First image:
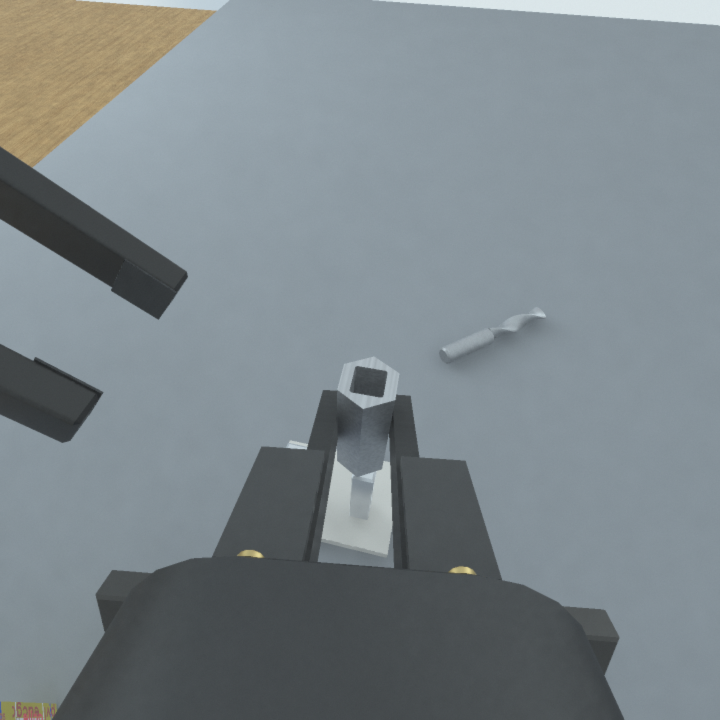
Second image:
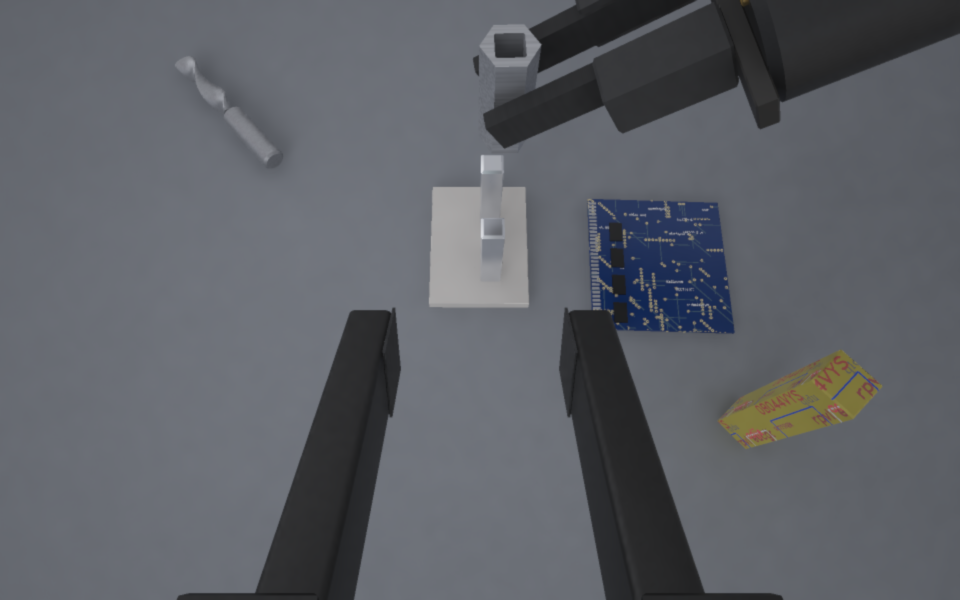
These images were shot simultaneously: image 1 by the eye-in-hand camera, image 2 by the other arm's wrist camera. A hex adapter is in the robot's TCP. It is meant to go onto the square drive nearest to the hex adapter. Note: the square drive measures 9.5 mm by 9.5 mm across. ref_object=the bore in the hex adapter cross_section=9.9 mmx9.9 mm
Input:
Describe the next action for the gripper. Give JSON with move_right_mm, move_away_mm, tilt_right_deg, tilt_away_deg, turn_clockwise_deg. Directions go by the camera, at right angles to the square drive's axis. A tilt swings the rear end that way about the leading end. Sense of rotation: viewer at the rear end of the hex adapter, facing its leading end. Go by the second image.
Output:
{"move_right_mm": -3.9, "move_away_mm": 1.4, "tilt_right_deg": 0, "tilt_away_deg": 0, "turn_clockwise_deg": 2}
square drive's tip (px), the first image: (365, 469)
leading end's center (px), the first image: (361, 453)
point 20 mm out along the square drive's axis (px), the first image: (367, 446)
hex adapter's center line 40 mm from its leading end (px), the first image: (367, 392)
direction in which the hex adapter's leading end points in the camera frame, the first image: [-0.04, 0.63, 0.77]
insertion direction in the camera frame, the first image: [-0.04, 0.63, 0.77]
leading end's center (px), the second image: (503, 135)
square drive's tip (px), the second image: (492, 162)
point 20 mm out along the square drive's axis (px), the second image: (493, 133)
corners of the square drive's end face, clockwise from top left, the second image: (482, 154), (501, 154), (501, 171), (482, 170)
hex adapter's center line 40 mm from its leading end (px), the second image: (509, 58)
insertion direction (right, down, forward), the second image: [-0.01, 0.36, 0.93]
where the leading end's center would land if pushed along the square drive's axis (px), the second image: (501, 166)
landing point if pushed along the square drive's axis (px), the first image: (359, 476)
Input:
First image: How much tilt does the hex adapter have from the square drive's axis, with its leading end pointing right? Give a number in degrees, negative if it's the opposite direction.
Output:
0
